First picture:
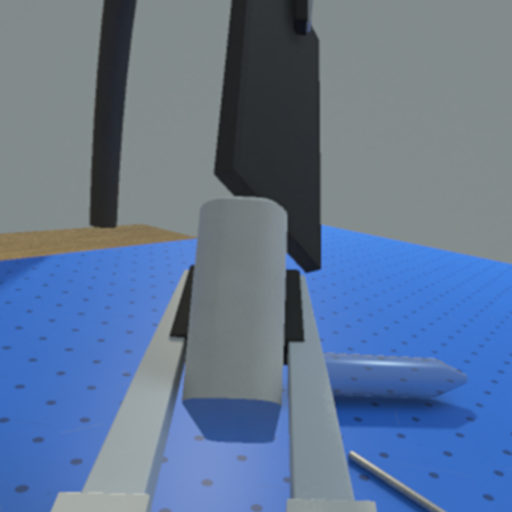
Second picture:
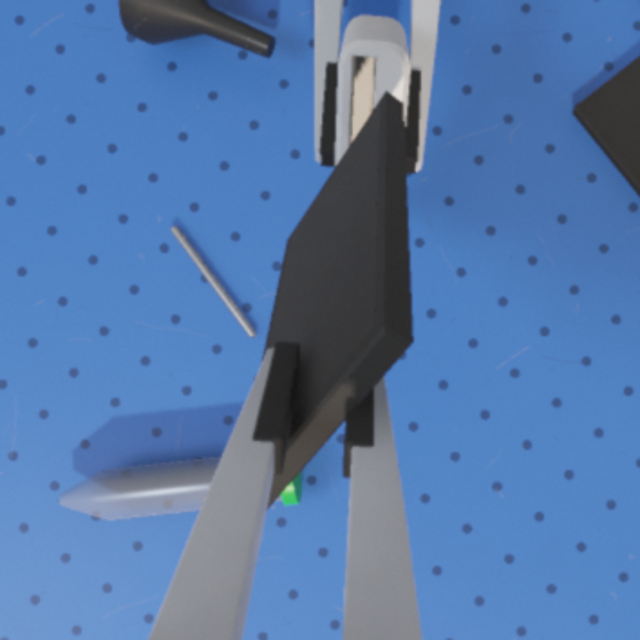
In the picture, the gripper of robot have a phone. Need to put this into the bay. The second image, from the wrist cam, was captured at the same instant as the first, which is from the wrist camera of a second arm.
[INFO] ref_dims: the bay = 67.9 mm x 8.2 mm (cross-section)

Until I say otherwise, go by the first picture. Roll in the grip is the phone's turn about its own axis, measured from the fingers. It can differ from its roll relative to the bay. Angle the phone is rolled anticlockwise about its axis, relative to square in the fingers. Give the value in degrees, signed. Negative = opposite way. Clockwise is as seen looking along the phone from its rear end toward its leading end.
-30

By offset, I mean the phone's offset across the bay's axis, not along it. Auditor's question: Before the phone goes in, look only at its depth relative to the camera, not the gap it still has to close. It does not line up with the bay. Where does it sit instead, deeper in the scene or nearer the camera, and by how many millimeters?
Deeper in the scene, 3.0 mm

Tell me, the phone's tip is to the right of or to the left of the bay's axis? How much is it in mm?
5.9 mm right

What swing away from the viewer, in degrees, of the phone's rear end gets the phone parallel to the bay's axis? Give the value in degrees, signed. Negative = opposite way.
-6

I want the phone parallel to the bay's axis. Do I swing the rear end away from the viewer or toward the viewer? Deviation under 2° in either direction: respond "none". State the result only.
Toward

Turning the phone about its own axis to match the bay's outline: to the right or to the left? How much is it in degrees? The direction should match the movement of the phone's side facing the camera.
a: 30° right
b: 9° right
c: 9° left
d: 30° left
a

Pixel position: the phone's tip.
(274, 229)

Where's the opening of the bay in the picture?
(256, 256)

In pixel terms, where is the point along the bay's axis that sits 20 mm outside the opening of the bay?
(258, 206)

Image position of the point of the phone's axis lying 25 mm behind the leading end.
(276, 174)

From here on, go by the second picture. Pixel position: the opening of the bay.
(359, 157)

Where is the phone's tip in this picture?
(341, 174)

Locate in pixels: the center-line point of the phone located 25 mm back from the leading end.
(338, 206)

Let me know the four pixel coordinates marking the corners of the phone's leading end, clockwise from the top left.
(386, 93), (400, 102), (302, 245), (290, 238)

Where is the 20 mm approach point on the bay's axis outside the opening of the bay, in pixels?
(358, 174)

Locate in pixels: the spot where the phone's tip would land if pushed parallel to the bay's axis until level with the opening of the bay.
(343, 163)

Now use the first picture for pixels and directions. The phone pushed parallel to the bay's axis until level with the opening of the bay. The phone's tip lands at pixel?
(273, 261)

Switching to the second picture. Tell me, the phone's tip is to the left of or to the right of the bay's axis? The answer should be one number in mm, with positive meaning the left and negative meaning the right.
5.7

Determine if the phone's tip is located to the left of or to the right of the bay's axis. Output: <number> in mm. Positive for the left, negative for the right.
5.7

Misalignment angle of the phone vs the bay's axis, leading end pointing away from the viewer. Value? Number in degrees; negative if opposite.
-6

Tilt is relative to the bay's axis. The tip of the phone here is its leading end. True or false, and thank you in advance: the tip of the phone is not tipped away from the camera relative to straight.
True
